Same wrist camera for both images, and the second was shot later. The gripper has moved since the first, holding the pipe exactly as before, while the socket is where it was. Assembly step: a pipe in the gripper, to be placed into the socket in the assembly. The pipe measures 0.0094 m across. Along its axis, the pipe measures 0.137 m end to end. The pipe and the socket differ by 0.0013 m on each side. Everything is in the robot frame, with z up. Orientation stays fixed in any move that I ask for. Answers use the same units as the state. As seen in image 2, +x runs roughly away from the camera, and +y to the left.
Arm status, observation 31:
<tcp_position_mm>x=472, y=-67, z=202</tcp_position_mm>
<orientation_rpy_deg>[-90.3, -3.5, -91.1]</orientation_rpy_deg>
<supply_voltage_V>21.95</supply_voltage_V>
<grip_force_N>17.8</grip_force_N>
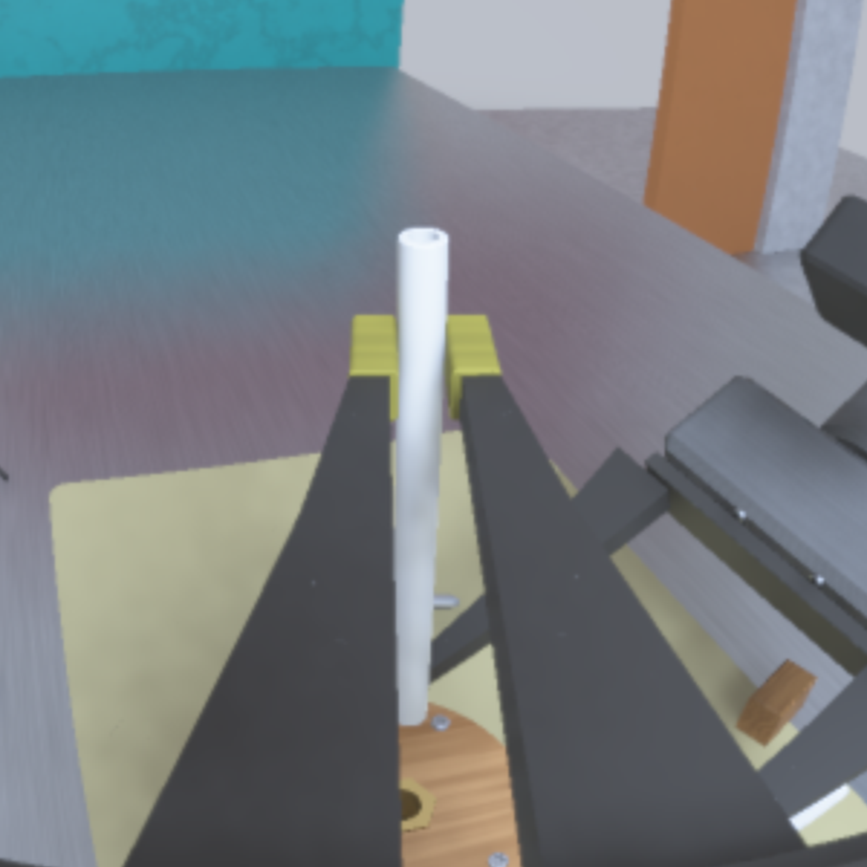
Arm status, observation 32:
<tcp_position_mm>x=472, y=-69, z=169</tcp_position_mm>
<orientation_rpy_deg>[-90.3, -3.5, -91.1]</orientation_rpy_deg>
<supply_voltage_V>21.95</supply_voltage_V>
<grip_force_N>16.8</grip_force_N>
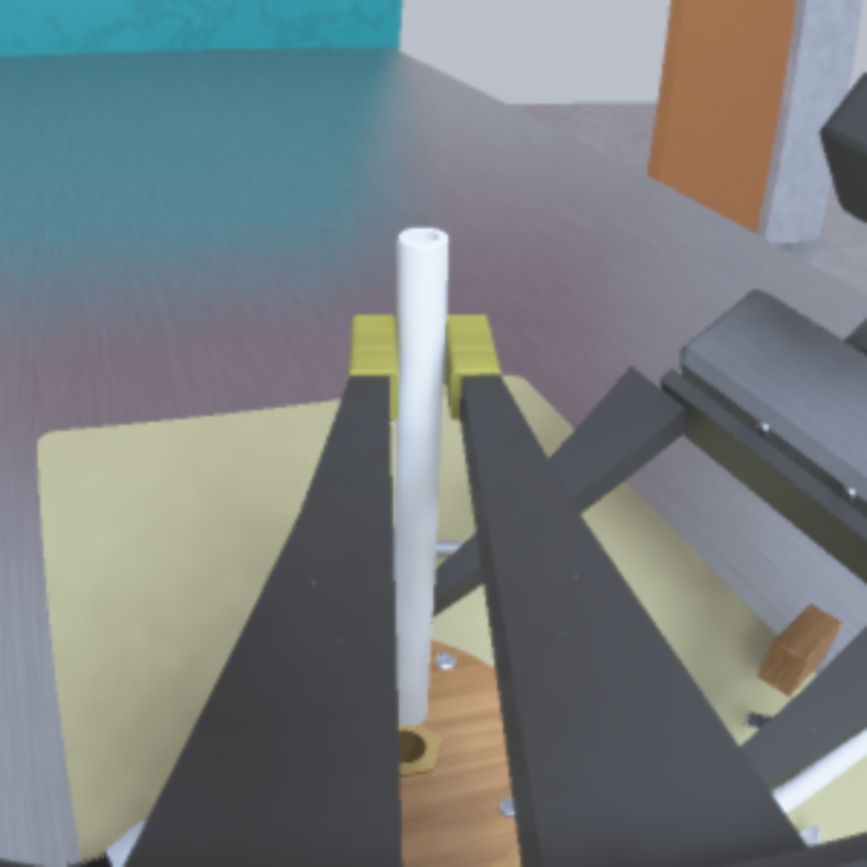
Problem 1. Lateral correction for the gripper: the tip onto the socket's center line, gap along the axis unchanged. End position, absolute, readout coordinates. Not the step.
x=471, y=-69, z=169

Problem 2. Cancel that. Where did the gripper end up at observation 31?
x=472, y=-67, z=202

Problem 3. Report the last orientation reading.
[-90.3, -3.5, -91.1]

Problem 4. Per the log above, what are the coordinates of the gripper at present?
x=472, y=-69, z=169
